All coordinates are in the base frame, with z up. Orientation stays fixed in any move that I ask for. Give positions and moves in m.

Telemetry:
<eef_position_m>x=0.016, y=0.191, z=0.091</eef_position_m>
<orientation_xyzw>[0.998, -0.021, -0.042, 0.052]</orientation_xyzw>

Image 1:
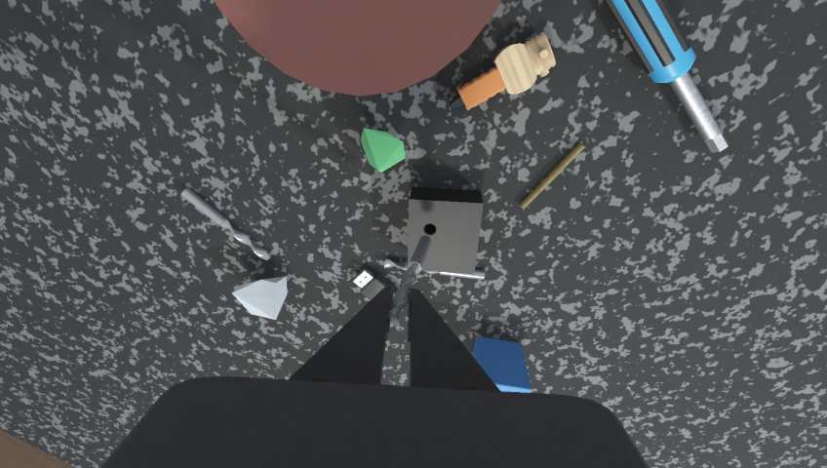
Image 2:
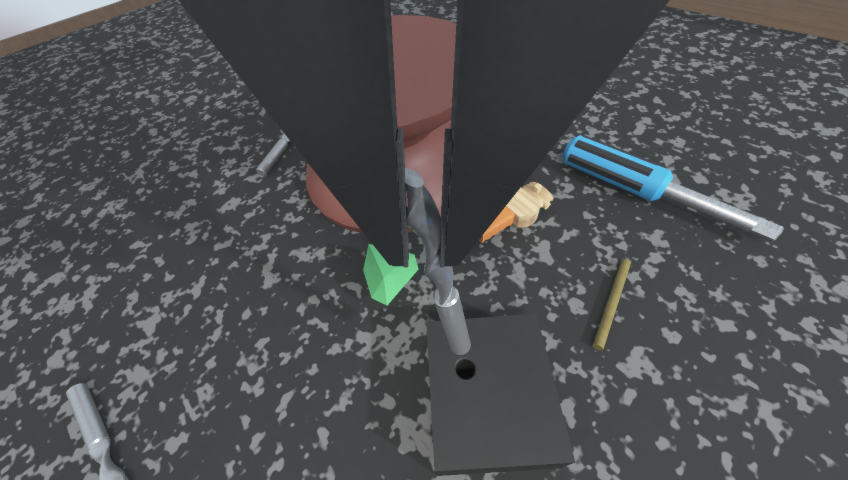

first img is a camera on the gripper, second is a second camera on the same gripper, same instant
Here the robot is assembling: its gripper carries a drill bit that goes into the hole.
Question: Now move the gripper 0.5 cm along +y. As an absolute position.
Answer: x=0.016, y=0.196, z=0.091
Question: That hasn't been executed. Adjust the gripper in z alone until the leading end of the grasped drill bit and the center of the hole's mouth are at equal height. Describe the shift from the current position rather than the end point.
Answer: x=0.000, y=0.000, z=-0.018
